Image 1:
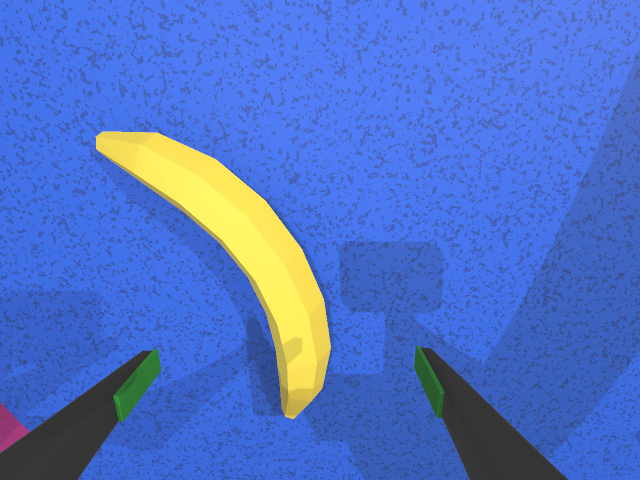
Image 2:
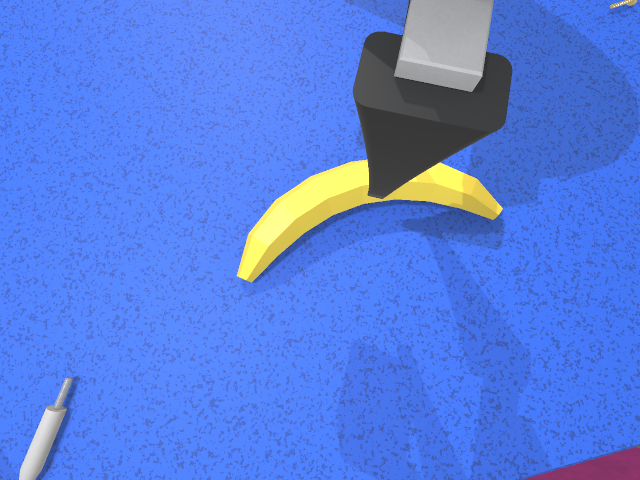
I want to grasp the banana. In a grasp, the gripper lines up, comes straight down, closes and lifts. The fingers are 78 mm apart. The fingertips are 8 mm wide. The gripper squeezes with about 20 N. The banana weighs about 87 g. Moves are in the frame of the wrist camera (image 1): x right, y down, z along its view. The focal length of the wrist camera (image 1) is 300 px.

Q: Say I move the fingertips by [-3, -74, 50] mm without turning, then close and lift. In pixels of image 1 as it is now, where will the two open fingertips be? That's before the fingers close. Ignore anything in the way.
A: [208, 160] and [374, 159]

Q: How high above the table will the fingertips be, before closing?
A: 7 mm

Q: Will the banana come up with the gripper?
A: No.

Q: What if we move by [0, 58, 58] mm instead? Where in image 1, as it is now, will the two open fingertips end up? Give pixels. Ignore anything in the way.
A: [222, 427] and [377, 426]

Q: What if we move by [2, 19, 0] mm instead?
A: [165, 421] and [419, 418]

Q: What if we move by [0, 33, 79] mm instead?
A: [234, 362] and [370, 360]

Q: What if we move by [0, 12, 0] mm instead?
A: [160, 397] and [414, 394]

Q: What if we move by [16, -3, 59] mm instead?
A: [254, 306] and [409, 304]

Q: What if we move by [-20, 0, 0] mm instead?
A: [93, 359] and [347, 356]

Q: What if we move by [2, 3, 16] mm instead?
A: [188, 348] and [405, 346]

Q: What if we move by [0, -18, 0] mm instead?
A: [160, 299] and [414, 296]
